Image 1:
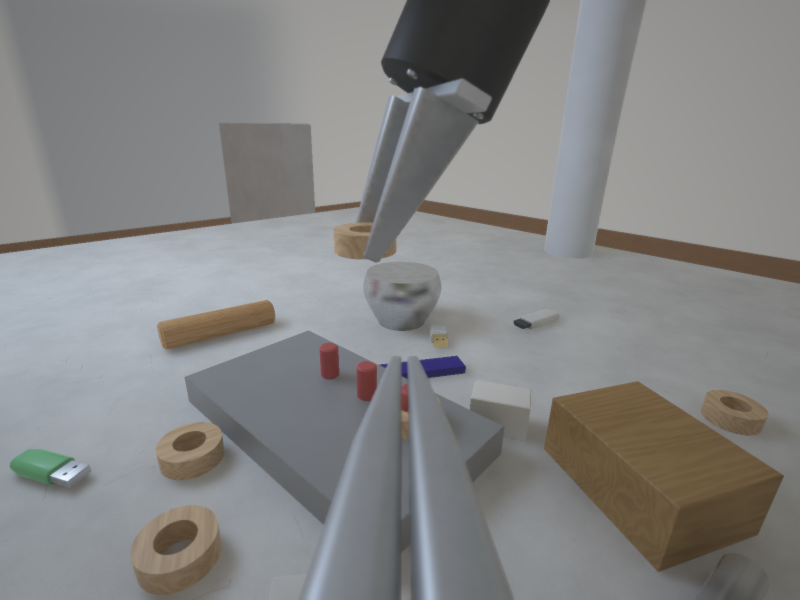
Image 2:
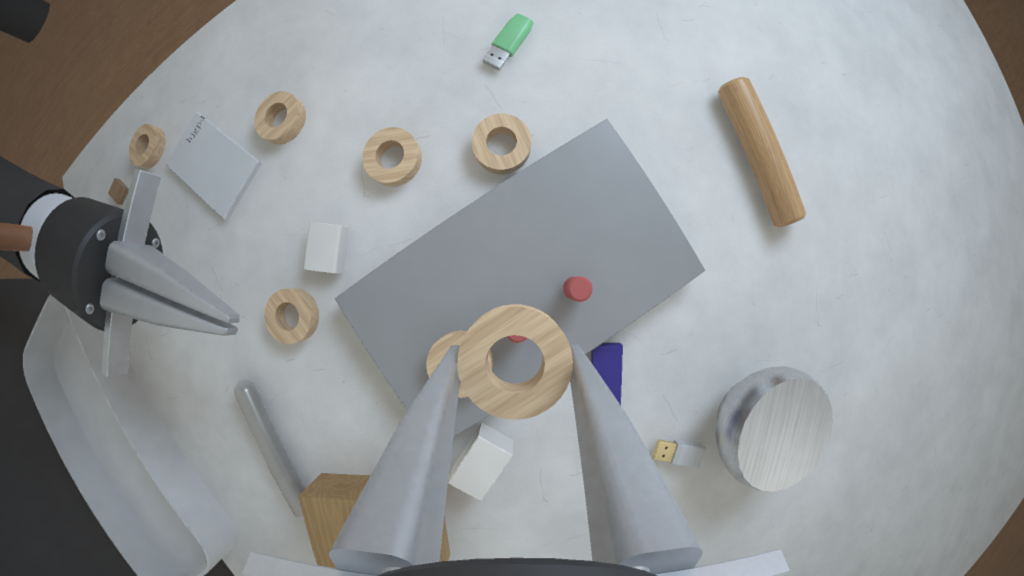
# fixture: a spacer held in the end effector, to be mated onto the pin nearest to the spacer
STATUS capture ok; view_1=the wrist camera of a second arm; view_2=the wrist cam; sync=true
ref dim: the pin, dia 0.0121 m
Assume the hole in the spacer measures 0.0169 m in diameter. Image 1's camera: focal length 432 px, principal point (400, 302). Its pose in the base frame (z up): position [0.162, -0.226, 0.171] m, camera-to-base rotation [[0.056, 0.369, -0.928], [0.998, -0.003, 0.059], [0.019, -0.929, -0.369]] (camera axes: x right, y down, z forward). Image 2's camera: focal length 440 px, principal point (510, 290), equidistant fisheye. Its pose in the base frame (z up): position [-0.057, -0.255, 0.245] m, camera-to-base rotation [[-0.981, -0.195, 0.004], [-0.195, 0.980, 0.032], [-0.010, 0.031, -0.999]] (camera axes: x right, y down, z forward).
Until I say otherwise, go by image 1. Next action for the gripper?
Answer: It's lined up and straight, so guide it straight on.
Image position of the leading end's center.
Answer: (365, 251)
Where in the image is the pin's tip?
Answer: (366, 365)
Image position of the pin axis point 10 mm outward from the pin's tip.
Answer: (366, 350)
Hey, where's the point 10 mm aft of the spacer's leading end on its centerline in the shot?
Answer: (365, 232)
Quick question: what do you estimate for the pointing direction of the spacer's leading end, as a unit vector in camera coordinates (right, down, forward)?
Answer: [-0.02, 0.93, 0.37]
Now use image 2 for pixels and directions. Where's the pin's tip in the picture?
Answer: (517, 330)
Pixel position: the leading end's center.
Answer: (515, 357)
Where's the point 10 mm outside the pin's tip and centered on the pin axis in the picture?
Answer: (517, 333)
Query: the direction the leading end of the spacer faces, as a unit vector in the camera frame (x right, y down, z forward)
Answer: [0.01, -0.03, 1.00]
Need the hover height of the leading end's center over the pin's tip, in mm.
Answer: 69
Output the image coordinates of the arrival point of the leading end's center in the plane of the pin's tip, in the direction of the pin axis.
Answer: (515, 330)
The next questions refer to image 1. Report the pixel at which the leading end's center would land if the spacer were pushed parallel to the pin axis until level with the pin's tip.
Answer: (366, 366)
